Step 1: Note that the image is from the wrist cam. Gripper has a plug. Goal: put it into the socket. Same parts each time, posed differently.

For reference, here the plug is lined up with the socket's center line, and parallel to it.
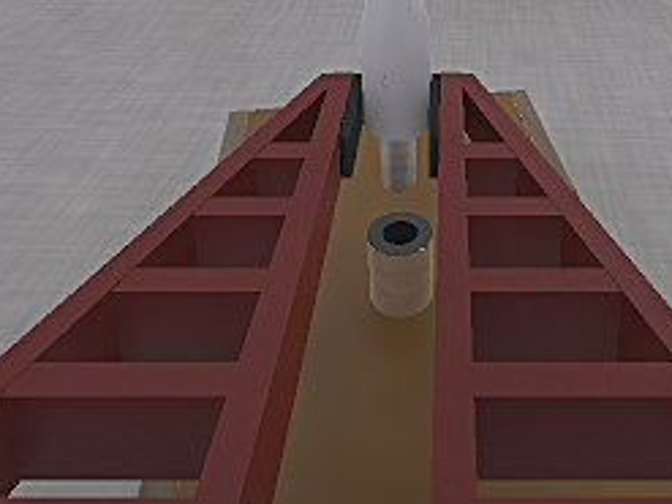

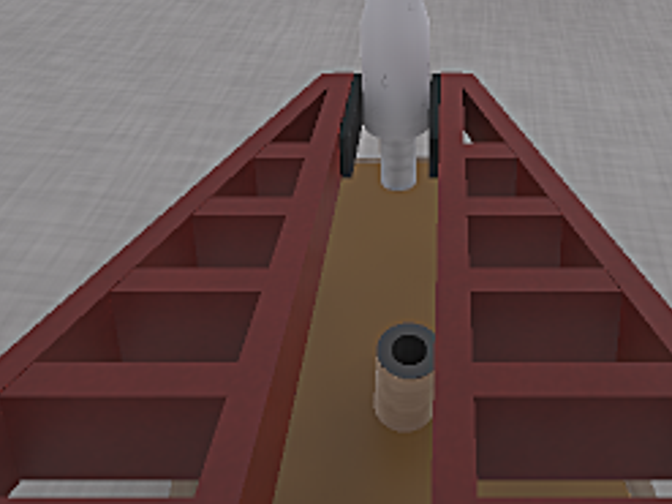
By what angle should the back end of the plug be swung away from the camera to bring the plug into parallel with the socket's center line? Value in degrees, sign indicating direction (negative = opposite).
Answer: -3

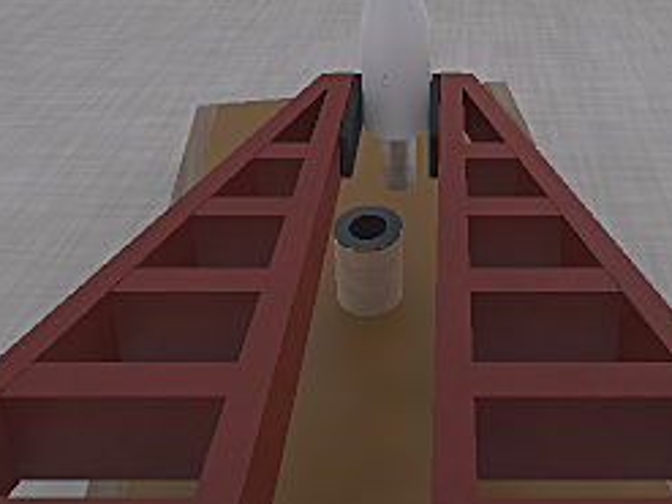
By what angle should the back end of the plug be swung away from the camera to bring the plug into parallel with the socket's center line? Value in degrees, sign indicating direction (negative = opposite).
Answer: 0

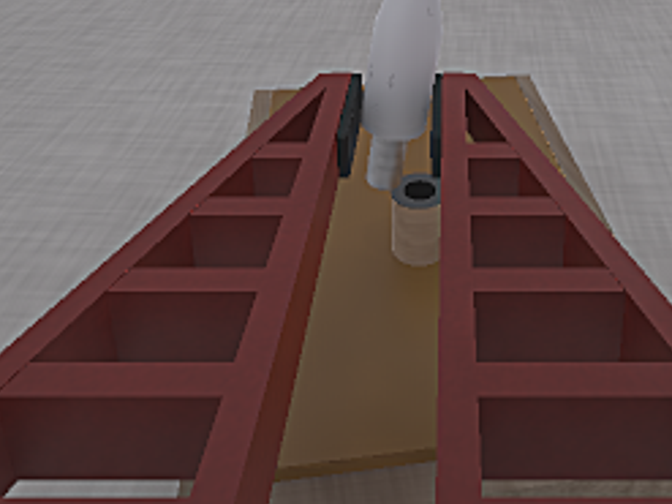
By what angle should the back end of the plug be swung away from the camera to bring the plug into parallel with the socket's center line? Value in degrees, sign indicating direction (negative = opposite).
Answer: 1

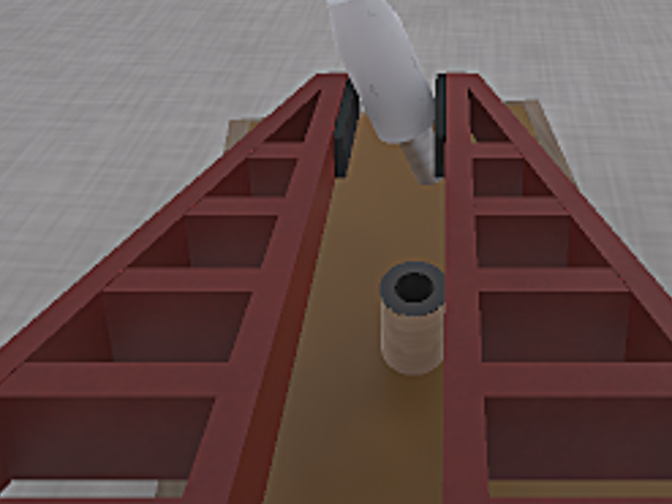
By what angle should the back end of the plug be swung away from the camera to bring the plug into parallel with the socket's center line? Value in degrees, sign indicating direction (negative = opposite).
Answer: -1

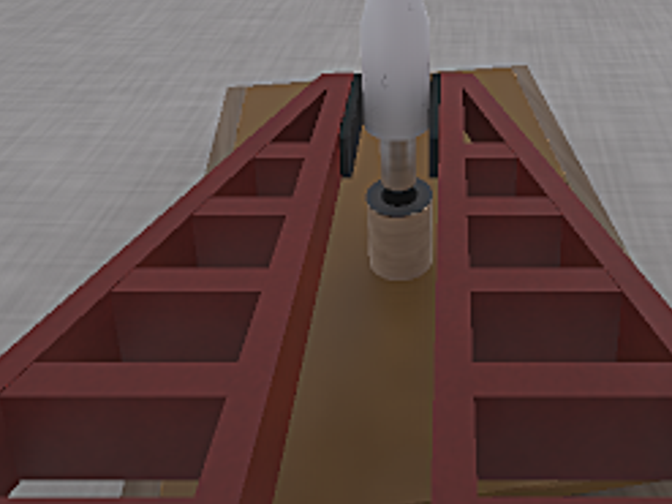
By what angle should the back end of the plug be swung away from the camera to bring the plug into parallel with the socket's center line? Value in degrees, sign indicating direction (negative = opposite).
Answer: 0
